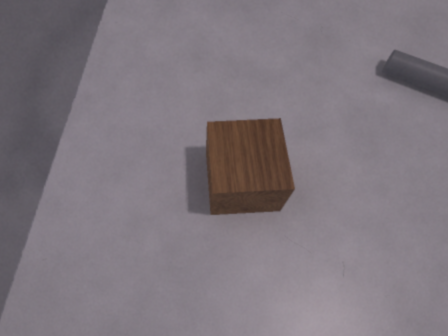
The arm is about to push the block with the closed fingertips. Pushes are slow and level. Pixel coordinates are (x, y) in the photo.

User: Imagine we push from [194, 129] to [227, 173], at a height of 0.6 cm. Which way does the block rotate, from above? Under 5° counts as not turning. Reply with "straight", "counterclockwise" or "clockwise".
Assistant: counterclockwise
